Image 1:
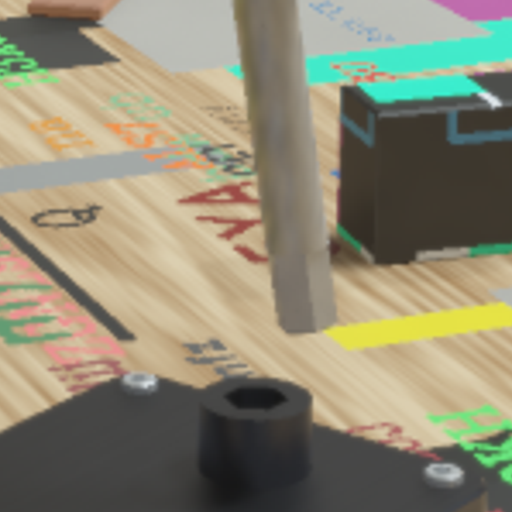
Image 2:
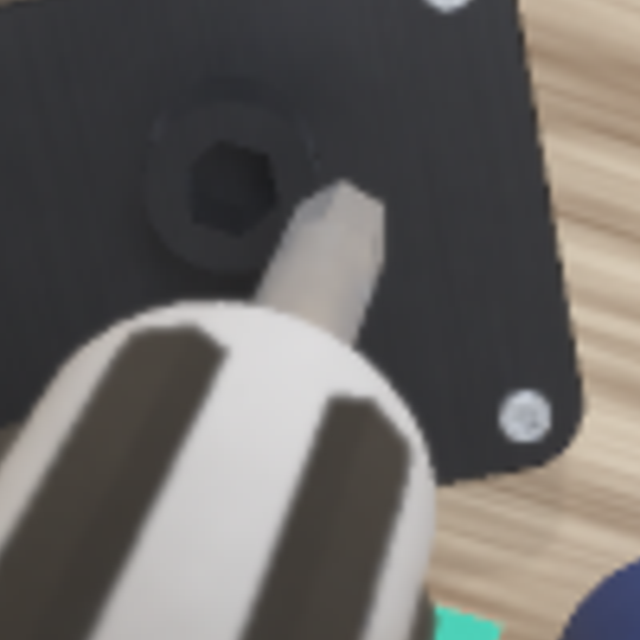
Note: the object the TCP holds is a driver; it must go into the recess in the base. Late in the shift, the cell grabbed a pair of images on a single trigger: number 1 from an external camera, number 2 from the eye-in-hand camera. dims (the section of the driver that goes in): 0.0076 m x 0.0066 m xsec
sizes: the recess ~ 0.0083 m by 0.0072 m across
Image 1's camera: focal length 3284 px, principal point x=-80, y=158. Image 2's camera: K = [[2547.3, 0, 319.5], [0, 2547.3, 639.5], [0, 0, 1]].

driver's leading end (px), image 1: x=308, y=327
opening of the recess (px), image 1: x=255, y=397
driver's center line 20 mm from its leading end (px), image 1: x=286, y=166
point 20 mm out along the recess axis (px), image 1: x=258, y=245
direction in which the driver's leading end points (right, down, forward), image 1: [0.15, 0.97, 0.21]
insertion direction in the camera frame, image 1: [0.02, 0.95, 0.32]
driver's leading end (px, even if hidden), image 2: x=343, y=226
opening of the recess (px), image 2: x=230, y=189
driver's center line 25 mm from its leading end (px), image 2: x=293, y=344
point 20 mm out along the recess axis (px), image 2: x=229, y=262
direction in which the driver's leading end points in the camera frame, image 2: [0.14, -0.46, 0.88]
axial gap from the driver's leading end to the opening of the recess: 11.9 mm
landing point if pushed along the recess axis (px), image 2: x=338, y=185
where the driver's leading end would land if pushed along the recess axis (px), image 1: x=306, y=418
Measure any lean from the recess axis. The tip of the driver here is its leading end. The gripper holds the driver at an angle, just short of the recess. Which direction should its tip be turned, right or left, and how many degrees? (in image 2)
Left, 10 degrees
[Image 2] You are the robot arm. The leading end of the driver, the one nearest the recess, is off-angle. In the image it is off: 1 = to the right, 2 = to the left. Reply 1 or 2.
1
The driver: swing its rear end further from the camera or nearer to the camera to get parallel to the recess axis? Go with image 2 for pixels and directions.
nearer
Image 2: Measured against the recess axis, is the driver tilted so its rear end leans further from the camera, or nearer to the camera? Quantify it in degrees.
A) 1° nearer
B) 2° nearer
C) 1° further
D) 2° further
D
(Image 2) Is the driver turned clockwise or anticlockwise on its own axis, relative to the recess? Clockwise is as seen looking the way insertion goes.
clockwise
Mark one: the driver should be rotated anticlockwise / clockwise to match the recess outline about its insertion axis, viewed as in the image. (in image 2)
anticlockwise
